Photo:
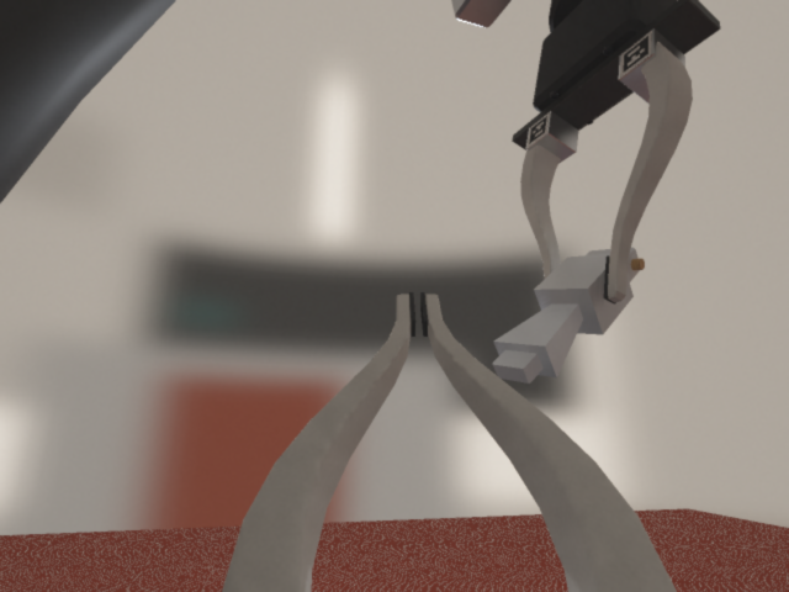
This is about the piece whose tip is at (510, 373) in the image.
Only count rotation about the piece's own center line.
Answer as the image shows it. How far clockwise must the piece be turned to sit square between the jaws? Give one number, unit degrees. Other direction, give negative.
-17
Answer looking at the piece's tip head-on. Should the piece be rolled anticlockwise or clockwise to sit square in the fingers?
Anticlockwise
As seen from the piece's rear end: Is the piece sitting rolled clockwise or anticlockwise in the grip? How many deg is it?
17° anticlockwise
